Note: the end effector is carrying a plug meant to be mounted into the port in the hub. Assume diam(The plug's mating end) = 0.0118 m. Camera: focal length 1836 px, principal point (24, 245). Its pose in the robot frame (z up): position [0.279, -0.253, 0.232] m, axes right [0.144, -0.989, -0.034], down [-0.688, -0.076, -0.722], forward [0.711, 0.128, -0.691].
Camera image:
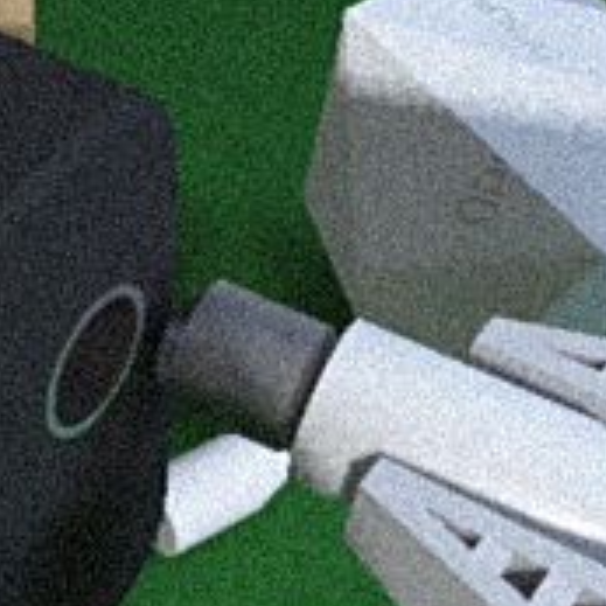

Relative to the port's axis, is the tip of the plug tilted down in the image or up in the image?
Down
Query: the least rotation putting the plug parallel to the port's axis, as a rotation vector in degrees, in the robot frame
[-5, 3, -7]
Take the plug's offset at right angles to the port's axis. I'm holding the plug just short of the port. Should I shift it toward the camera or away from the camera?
I should shift it toward the camera.
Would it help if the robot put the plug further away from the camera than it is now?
No
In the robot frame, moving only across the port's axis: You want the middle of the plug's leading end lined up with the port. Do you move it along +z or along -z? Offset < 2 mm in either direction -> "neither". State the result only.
+z
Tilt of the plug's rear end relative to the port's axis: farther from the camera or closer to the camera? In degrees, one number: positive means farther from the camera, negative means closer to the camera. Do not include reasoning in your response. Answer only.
8.9
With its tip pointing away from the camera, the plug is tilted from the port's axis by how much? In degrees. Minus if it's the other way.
-8.9
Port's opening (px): (96, 361)
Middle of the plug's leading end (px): (177, 333)
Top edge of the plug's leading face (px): (196, 290)
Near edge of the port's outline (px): (69, 348)
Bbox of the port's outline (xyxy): [53, 294, 137, 426]
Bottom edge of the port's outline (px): (63, 426)
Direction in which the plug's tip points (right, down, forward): [-0.87, -0.39, 0.31]
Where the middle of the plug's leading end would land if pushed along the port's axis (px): (159, 324)
